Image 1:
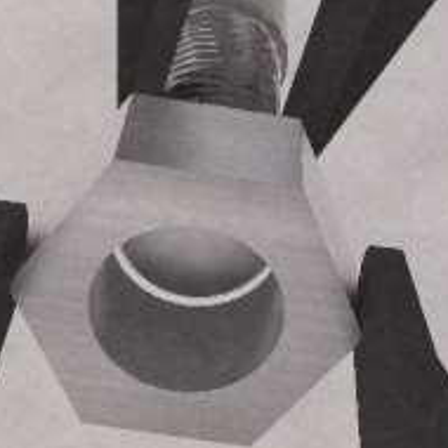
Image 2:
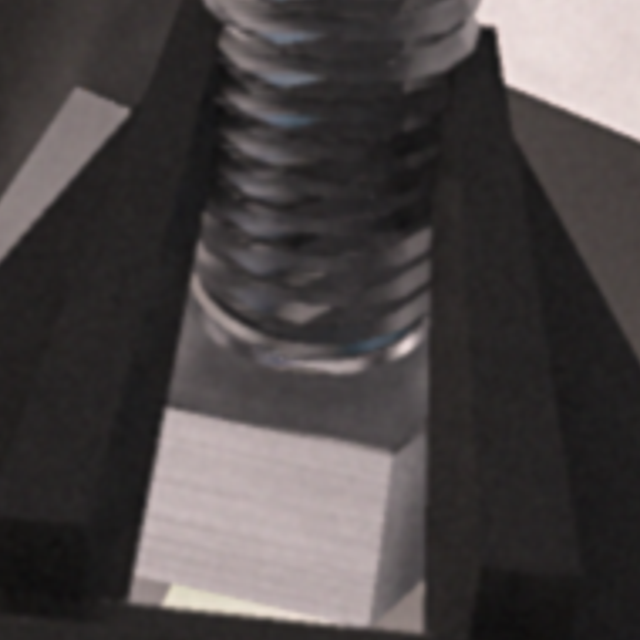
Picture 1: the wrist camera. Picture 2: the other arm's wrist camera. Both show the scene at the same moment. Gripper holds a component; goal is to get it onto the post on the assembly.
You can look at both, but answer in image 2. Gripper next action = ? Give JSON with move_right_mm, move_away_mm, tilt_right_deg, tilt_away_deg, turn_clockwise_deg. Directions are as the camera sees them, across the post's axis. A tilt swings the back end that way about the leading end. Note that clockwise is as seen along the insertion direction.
{"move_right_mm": 0.0, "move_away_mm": -0.1, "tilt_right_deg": 0, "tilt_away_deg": 0, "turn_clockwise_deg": 0}
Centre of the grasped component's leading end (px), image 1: (196, 231)
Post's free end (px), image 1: (196, 230)
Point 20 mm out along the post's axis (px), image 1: (186, 308)
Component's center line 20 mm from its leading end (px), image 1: (186, 310)
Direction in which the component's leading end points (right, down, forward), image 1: [0.03, -0.45, 0.89]
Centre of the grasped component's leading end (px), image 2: (311, 284)
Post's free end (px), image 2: (311, 283)
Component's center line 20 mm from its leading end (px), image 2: (294, 445)
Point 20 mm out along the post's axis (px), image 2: (295, 445)
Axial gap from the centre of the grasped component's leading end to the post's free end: 0.02 cm
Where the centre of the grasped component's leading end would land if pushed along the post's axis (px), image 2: (311, 282)
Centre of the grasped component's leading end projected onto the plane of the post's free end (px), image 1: (196, 230)
